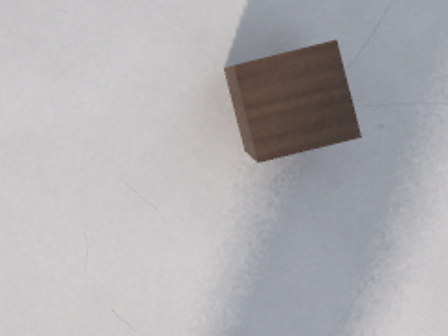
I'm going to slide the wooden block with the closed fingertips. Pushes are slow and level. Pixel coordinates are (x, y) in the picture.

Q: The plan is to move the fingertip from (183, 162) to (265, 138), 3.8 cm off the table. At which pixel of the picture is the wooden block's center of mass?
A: (286, 99)

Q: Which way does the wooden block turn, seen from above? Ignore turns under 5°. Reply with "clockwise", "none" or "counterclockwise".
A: counterclockwise
